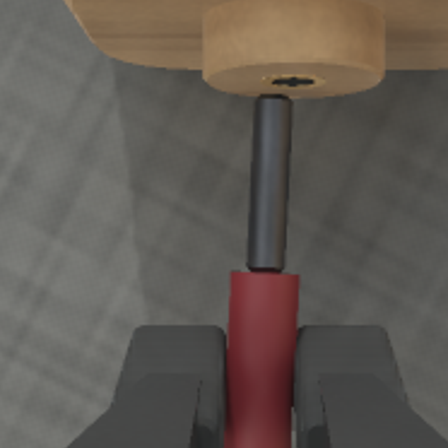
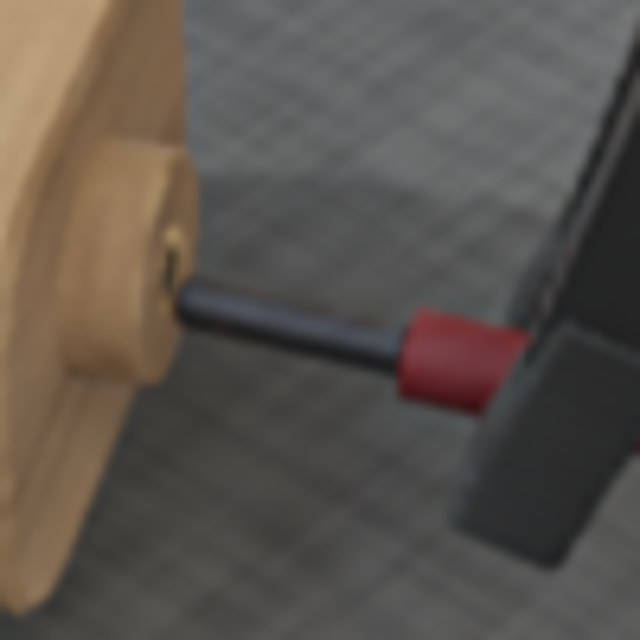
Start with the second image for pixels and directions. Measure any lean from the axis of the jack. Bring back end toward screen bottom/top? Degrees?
Toward screen top, 4°
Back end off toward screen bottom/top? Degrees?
Toward screen bottom, 4°
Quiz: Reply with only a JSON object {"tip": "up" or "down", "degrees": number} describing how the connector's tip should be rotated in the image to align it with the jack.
{"tip": "down", "degrees": 4}
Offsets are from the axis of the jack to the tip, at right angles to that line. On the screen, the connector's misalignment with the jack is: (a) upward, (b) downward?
(b) downward
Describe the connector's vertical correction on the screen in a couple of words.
Move it up
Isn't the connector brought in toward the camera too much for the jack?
Yes
